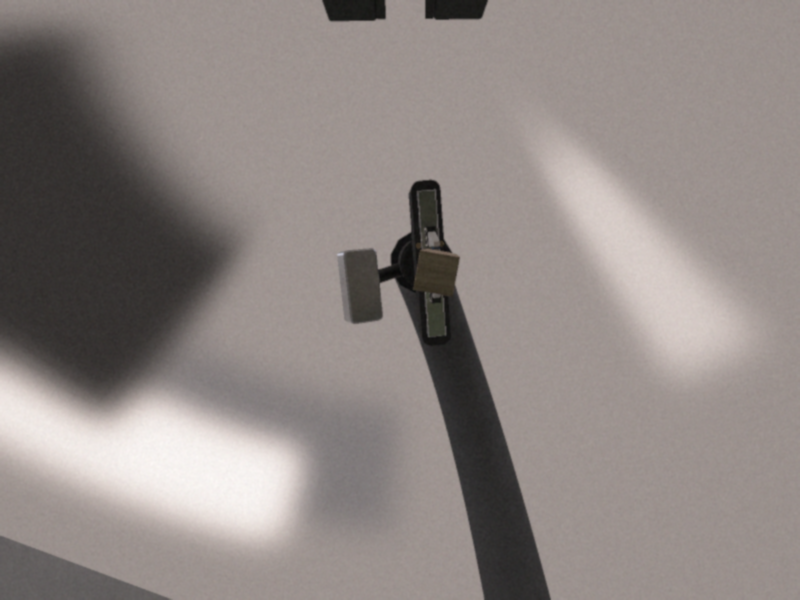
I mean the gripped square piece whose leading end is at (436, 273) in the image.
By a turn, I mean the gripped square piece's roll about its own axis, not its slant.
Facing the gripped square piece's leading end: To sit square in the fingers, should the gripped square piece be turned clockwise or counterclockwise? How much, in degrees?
Counterclockwise, 14°
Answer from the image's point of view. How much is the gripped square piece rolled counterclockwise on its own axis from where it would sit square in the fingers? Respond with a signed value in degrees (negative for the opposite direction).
-14
